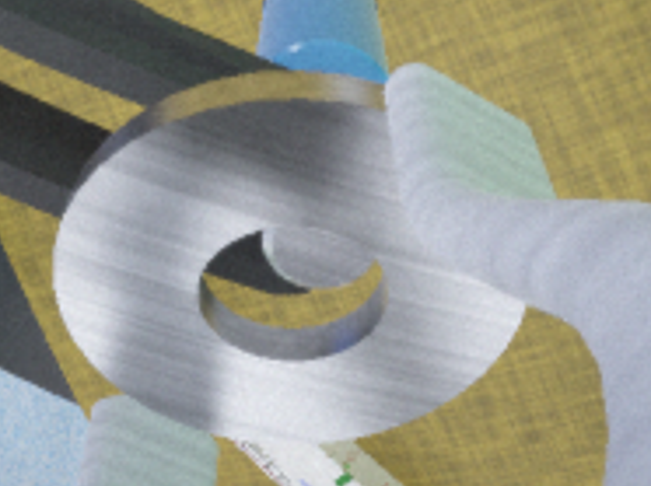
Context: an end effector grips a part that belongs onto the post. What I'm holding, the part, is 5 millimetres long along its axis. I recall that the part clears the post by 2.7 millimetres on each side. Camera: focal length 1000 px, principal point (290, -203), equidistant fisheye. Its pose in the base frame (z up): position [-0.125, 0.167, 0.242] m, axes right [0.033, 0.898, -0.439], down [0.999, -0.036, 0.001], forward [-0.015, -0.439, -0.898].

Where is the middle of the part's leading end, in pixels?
(292, 264)
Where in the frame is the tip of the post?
(324, 245)
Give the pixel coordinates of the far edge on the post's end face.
(324, 287)
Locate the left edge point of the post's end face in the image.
(272, 245)
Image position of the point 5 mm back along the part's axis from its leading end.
(292, 296)
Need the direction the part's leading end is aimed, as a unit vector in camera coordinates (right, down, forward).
[0.00, -0.24, 0.97]
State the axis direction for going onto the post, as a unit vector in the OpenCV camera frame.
[0.02, -0.12, 0.99]
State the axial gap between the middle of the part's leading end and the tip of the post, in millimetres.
6 mm
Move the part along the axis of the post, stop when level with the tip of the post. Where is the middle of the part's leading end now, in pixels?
(293, 235)
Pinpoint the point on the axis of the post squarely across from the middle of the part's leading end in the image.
(325, 275)
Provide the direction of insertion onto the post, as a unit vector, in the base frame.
[-0.13, -0.41, -0.90]
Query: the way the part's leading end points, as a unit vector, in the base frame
[-0.26, -0.42, -0.87]
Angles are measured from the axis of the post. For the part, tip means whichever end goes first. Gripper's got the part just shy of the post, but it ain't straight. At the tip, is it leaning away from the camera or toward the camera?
Toward
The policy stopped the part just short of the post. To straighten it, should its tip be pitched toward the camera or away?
Its tip should be pitched away from the camera.
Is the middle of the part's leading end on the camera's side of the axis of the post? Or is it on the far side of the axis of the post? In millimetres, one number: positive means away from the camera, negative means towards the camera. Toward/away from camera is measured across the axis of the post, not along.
-1
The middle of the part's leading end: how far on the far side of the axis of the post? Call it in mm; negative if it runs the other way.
-1
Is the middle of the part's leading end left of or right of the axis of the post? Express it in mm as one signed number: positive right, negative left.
-3
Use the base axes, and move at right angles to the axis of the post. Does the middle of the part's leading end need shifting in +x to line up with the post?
Yes
